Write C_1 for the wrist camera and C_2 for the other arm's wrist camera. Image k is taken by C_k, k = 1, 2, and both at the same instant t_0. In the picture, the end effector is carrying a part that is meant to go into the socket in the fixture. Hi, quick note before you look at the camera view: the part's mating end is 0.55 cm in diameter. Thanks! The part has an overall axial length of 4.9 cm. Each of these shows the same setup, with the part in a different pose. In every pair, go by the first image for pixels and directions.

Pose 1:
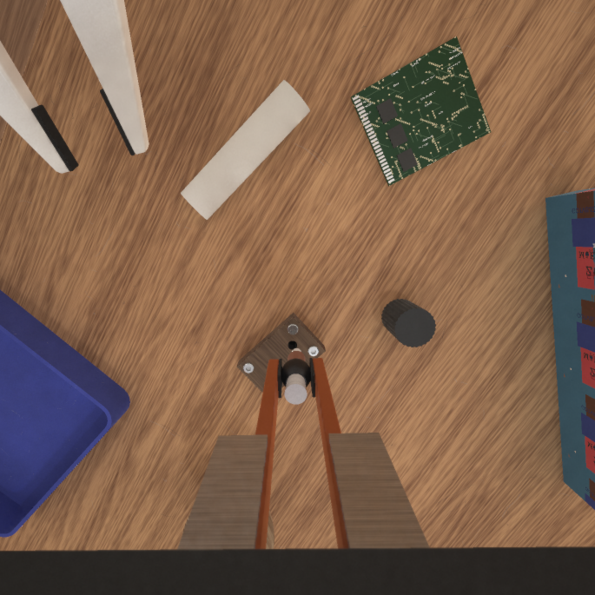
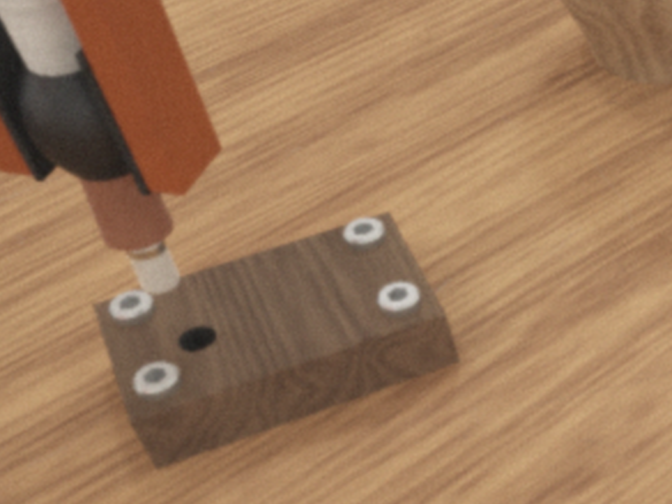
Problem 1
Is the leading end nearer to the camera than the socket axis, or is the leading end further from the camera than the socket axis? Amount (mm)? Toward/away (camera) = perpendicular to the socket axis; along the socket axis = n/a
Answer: further, 1 mm
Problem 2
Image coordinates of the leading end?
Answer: (296, 352)

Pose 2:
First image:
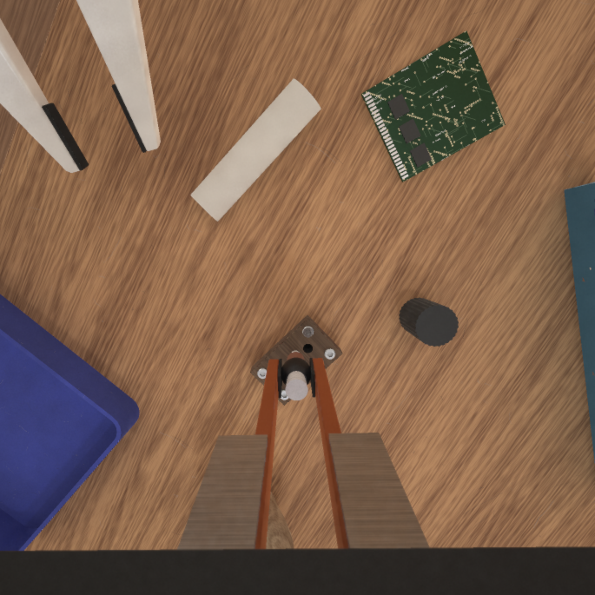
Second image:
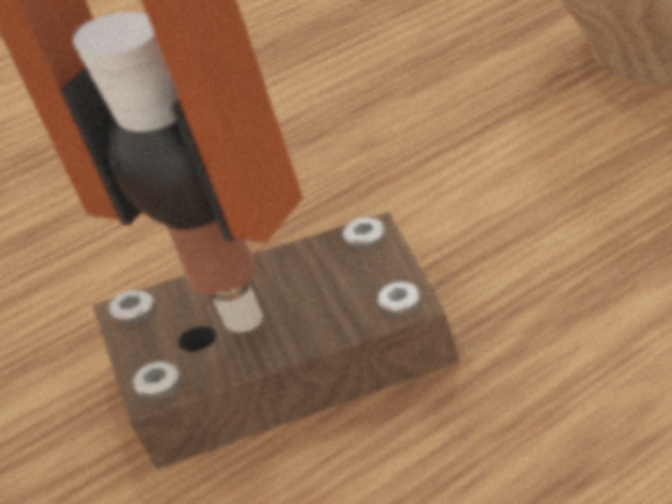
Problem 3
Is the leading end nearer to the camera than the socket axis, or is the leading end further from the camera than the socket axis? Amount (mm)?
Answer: further, 2 mm
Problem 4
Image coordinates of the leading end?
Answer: (295, 354)

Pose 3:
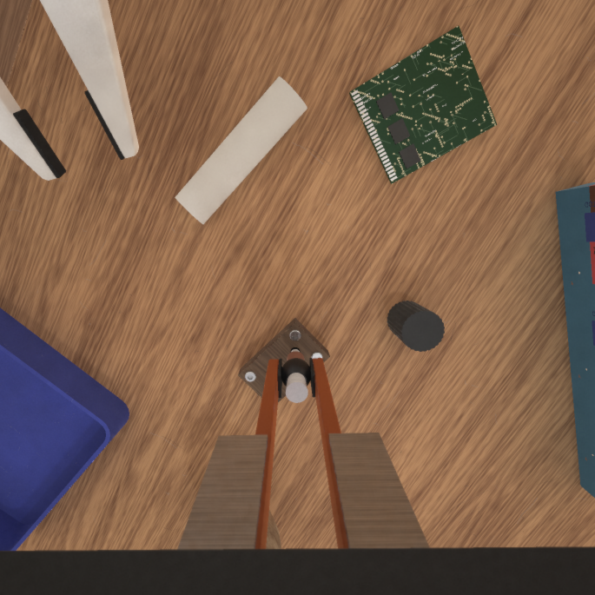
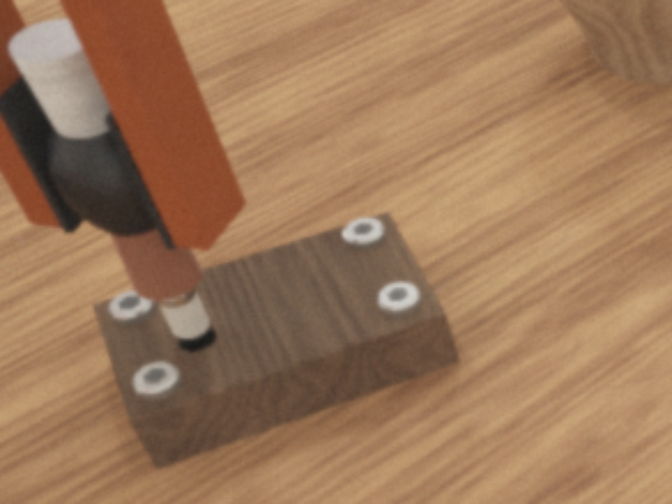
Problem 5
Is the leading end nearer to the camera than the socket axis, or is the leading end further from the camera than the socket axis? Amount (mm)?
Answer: 0 mm
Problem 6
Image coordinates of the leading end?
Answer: (295, 353)

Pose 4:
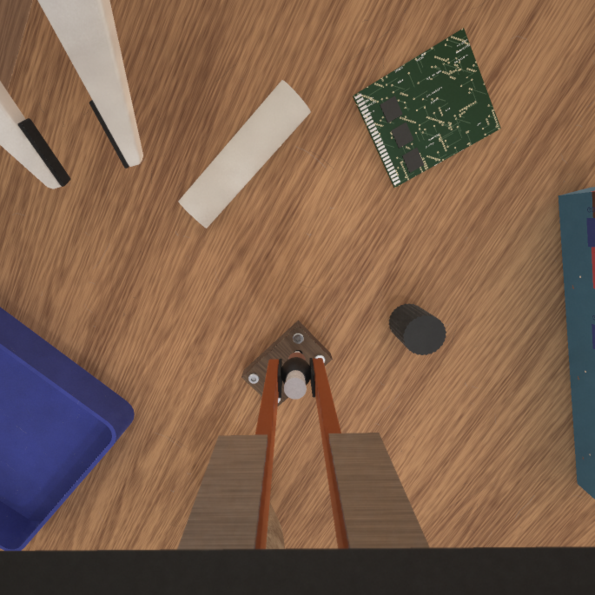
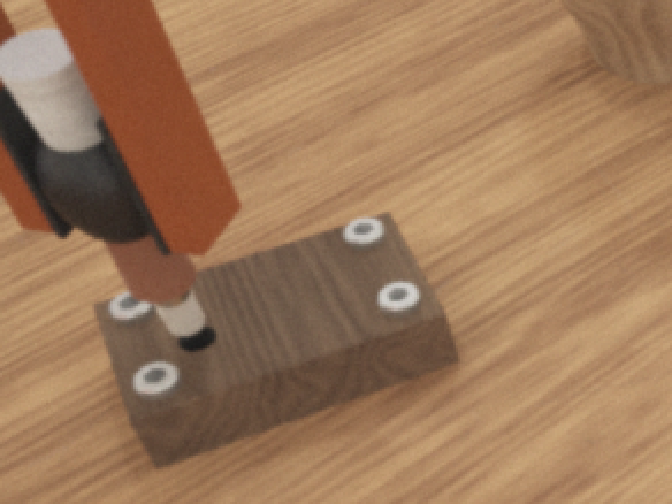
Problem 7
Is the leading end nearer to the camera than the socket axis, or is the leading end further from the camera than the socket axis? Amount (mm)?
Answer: nearer, 1 mm
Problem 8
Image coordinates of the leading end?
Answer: (297, 355)

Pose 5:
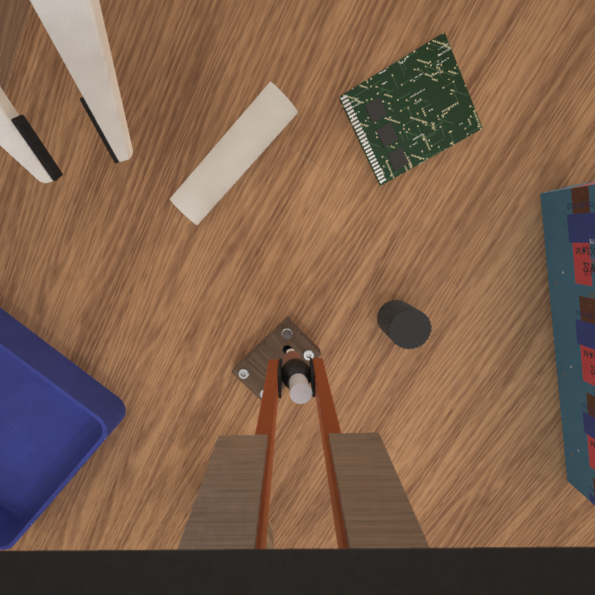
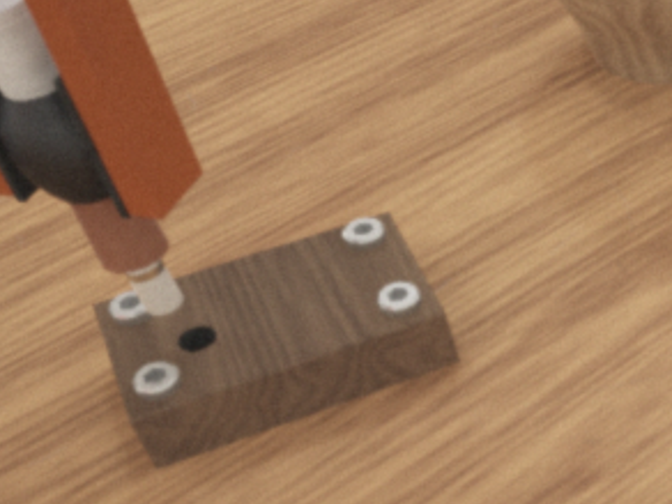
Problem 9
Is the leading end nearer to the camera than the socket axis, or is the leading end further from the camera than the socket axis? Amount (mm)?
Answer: nearer, 1 mm
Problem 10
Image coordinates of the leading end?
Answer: (290, 352)

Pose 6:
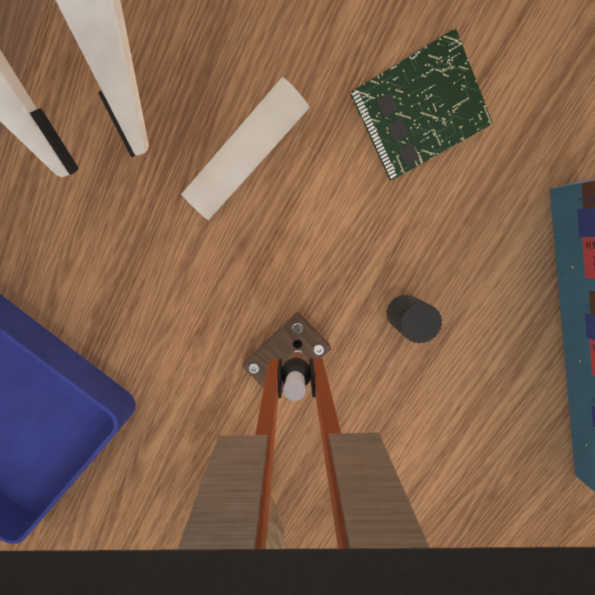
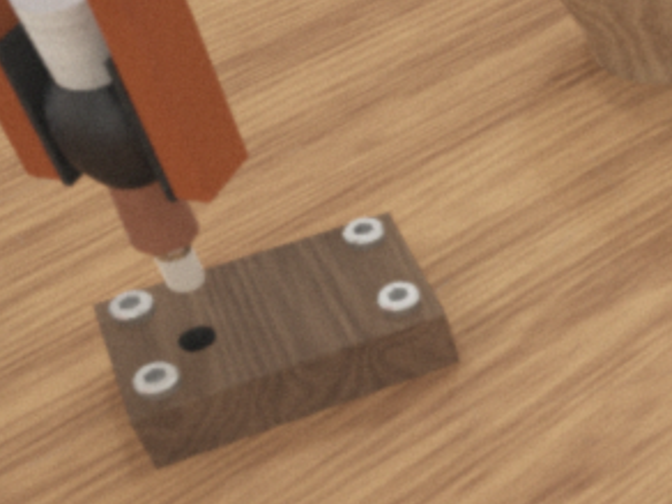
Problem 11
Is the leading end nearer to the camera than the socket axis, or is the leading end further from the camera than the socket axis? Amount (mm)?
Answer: further, 3 mm
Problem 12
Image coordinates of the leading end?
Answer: (297, 354)
